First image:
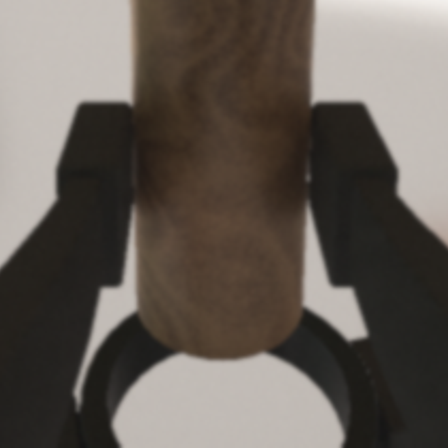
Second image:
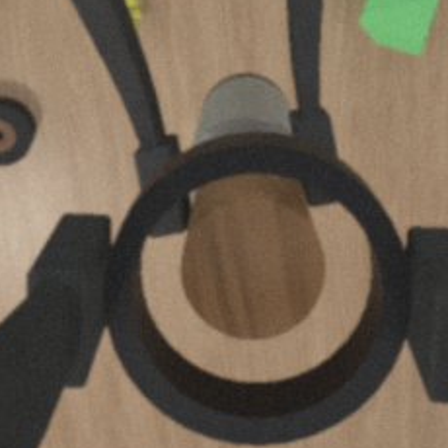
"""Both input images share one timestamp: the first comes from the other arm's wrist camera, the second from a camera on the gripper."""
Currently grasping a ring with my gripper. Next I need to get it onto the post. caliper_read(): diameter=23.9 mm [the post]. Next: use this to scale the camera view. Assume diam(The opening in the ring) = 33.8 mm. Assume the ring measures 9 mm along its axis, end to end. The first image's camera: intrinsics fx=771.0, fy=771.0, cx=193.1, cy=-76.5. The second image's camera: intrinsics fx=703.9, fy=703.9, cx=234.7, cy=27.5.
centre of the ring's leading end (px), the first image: (228, 387)
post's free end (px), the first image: (219, 294)
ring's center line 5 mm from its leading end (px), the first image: (227, 416)
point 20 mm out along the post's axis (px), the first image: (218, 407)
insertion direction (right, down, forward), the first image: [0.00, -0.97, -0.25]
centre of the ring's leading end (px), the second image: (256, 271)
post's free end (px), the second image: (252, 269)
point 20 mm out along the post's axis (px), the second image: (255, 329)
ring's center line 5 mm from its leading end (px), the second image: (256, 285)
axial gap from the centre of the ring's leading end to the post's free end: 11.7 mm
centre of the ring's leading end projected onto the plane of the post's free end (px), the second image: (254, 241)
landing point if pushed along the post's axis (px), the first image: (228, 318)

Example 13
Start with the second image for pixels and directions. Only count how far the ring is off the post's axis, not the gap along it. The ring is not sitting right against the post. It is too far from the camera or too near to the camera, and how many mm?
Too near to the camera, by 4.7 mm.

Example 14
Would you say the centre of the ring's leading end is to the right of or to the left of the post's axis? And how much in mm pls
right, 0.5 mm
